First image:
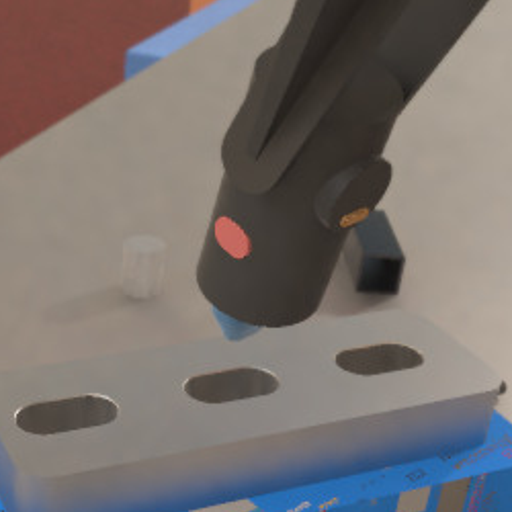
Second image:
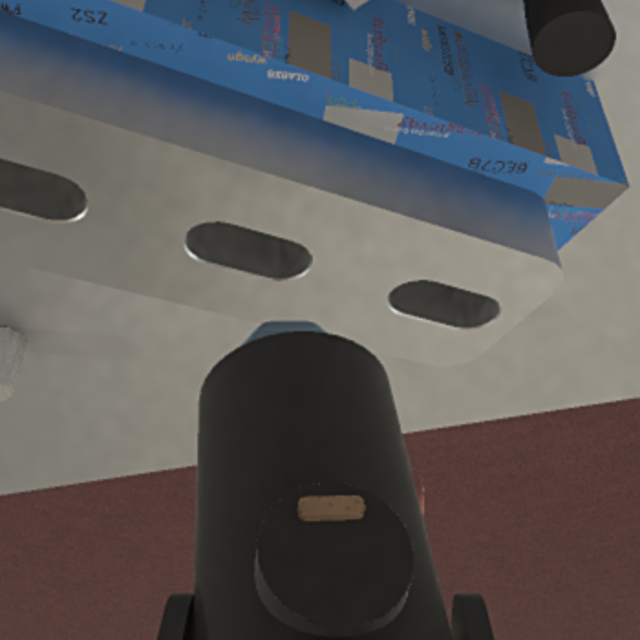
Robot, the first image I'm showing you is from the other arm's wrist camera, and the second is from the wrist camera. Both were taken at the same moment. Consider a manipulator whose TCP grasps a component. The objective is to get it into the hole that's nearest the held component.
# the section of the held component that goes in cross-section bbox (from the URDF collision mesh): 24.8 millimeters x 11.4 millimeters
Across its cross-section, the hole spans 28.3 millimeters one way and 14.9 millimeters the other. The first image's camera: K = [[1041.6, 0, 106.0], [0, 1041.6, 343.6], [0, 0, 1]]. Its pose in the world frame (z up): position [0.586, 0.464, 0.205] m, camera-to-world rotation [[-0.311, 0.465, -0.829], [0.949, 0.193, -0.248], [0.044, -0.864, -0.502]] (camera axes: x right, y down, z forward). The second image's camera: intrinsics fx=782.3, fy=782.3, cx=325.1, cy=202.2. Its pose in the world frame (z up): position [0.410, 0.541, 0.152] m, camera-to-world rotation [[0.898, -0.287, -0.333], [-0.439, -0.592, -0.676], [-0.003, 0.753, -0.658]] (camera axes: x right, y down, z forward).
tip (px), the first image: (242, 328)
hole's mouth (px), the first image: (232, 384)
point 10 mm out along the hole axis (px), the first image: (235, 354)
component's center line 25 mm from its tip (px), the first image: (267, 257)
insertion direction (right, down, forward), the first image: [-0.04, 0.86, 0.50]
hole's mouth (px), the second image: (249, 252)
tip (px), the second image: (288, 332)
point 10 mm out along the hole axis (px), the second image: (245, 290)
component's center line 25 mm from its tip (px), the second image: (299, 438)
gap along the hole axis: 25 mm
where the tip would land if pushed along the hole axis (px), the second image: (292, 229)
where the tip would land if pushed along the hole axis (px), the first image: (232, 408)
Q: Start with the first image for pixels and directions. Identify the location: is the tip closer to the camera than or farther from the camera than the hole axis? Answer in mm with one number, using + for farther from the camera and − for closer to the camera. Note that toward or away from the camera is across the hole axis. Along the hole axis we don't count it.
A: -13
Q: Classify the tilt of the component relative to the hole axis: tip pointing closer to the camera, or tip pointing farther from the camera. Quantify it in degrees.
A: 14 deg farther
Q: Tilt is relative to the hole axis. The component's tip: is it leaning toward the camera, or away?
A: away
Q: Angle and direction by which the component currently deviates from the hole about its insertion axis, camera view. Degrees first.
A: 18° counterclockwise
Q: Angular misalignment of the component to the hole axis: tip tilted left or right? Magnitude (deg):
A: 9 deg left
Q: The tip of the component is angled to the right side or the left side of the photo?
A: It is angled to the left side.
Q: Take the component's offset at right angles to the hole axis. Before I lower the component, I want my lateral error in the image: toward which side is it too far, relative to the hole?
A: The right.
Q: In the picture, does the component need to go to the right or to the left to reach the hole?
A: It needs to go to the left.
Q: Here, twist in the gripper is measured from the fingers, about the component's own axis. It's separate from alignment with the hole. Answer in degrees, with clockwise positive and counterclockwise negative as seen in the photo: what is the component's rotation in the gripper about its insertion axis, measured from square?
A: +6°
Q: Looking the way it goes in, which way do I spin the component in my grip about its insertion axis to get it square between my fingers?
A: Counterclockwise
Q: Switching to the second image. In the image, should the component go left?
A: Yes
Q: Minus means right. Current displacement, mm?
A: -9 mm
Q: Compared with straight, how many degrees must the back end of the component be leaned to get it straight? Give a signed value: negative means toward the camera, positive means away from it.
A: +16°
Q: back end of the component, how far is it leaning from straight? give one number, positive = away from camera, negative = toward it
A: -16°
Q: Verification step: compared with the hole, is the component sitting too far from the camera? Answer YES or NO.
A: NO
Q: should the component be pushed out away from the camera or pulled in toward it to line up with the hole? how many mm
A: pushed out away from the camera, 9 mm
